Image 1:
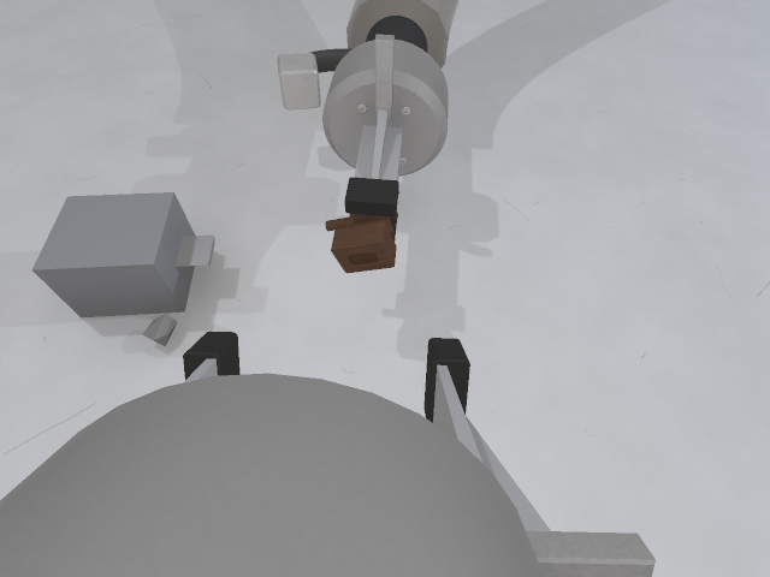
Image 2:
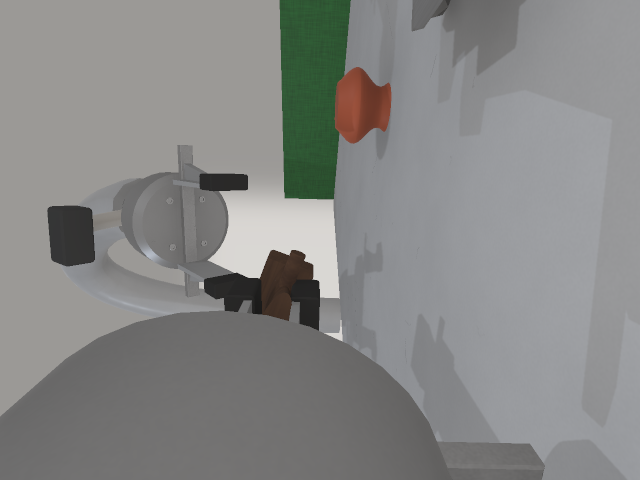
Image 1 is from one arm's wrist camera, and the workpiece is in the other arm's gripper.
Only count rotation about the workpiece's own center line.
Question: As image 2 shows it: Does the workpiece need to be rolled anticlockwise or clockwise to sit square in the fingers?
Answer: Anticlockwise
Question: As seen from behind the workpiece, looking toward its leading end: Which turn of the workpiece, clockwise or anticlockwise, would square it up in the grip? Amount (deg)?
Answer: 19 degrees anticlockwise
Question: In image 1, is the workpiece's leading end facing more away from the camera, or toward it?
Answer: Toward
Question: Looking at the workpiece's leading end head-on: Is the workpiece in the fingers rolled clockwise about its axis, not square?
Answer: No
